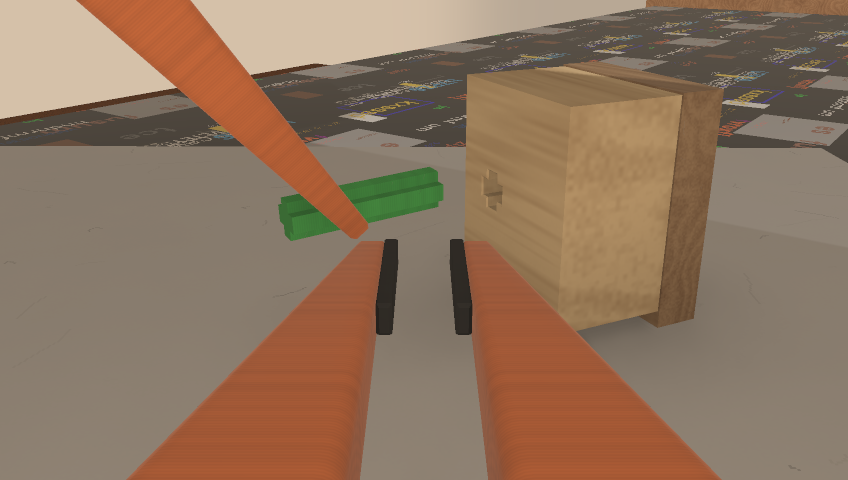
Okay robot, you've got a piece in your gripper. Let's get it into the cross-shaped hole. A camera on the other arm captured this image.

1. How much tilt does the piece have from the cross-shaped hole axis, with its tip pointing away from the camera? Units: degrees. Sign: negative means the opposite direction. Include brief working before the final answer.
If it were straight, the piece would be seen about 65° from end-on
It's seen about 63° from end-on
Its rear end leans 65 - 63 = 2° nearer to the camera, so its tip points further from the camera
=> +2
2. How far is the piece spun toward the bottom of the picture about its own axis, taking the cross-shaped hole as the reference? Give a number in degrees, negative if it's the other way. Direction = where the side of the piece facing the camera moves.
+2
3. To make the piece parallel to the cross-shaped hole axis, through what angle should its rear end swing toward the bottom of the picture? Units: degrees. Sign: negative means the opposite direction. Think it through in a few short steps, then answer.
Tip at (434, 186)
30 mm back along its center line: (323, 211)
If it were straight, that would be at (320, 203)
The difference has a component of 8.4 px toward the bottom of the picture
At about 4.23 px/mm, that's 8.4 / 4.23 = 2.0 mm
Its rear end leans asin(2.0 / 30) = 4° that way, so its tip points toward the top of the picture
=> -4
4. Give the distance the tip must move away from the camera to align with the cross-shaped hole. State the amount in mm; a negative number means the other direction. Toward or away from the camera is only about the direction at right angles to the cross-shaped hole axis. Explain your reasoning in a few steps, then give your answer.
Tip at (434, 186), cross-shaped hole at (491, 190)
Gap along the axis ≈ 15.5 mm
Pushed straight in, it lands at (487, 179)
Its miss has a component of 2.0 px further from the camera
Scale that way ≈ 1.85 px/mm
Offset = 2.0 / 1.85 = 1.1 mm
=> -1.1
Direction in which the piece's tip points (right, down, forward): [0.88, -0.22, 0.42]
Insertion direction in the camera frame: [0.91, -0.16, 0.39]
